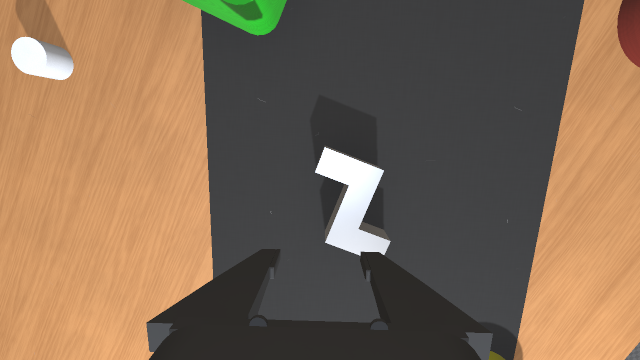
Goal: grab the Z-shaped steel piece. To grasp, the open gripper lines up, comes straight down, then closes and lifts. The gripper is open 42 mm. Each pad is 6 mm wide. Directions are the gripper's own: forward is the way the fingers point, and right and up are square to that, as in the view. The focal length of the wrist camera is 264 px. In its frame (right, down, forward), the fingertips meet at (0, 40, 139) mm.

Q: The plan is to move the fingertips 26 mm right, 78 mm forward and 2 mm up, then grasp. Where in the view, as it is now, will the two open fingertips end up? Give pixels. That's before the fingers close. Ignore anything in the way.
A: (328, 208) and (379, 210)

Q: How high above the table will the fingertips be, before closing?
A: 29 mm

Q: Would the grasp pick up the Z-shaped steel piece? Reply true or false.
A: false

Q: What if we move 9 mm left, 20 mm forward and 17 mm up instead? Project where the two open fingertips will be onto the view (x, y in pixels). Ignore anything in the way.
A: (271, 211) and (342, 213)

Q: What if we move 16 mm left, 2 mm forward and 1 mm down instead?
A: (250, 253) and (328, 255)
